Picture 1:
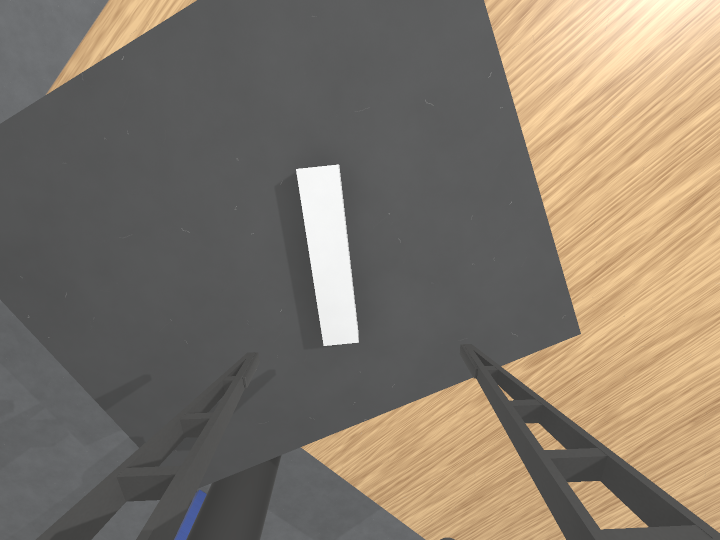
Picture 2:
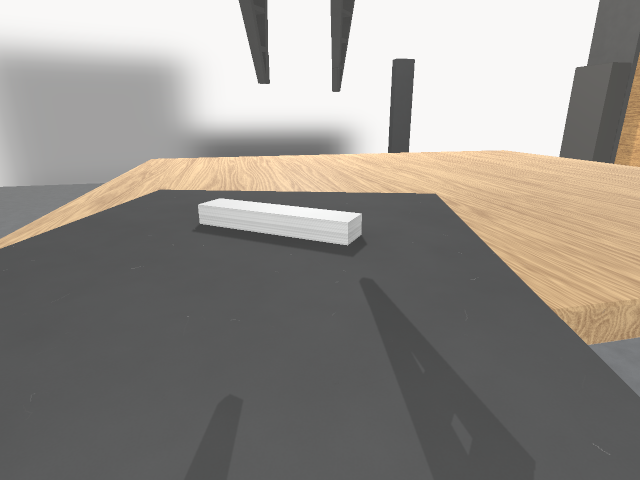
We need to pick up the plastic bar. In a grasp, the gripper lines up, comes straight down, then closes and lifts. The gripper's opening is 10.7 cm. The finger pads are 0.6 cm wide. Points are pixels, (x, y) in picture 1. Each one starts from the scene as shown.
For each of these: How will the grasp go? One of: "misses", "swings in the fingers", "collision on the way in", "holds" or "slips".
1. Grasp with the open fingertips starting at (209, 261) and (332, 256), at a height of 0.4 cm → collision on the way in
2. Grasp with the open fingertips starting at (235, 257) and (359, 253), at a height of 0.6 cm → holds
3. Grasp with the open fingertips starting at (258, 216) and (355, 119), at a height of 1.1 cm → slips
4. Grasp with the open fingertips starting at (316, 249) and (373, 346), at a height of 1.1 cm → collision on the way in
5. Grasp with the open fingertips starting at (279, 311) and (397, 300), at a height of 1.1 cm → holds
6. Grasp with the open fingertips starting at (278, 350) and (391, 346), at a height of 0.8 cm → misses
